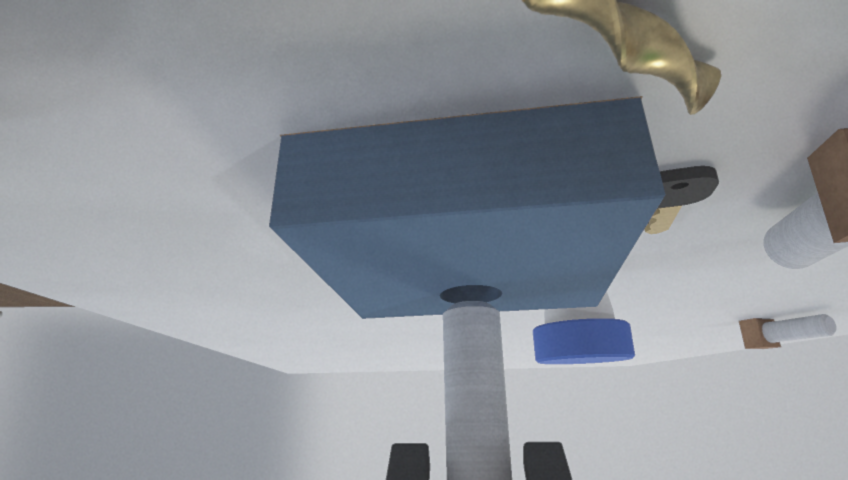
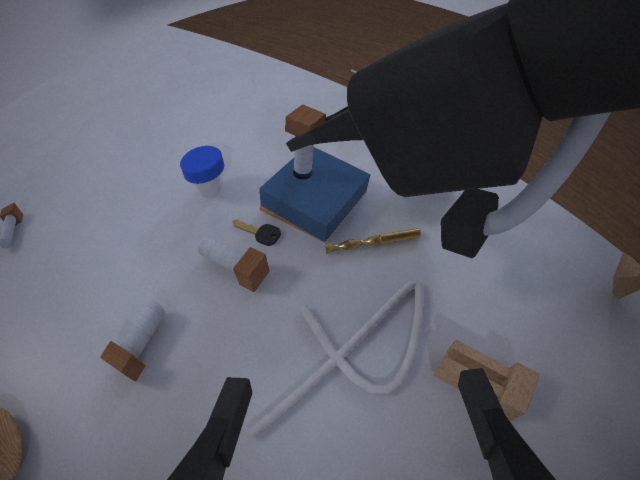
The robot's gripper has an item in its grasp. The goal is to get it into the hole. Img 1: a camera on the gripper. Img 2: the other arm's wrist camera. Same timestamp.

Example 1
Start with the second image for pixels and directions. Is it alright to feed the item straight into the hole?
Yes. It's lined up and straight, so guide it straight in.
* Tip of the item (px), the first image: [470, 307]
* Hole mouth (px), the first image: [470, 295]
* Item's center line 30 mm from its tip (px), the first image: [476, 433]
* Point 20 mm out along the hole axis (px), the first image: [475, 374]
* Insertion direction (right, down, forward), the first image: [-0.01, -0.91, 0.42]
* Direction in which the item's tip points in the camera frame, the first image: [-0.01, -0.91, 0.42]
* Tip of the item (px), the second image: [302, 169]
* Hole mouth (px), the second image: [302, 172]
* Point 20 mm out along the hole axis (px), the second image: [303, 154]
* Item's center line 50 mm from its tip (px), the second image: [305, 119]
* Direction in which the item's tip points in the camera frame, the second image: [-0.08, 0.58, 0.81]
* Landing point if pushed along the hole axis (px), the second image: [302, 172]
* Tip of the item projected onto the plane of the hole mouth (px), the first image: [470, 295]

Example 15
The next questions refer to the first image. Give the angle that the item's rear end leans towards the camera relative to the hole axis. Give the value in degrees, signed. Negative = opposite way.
0.1
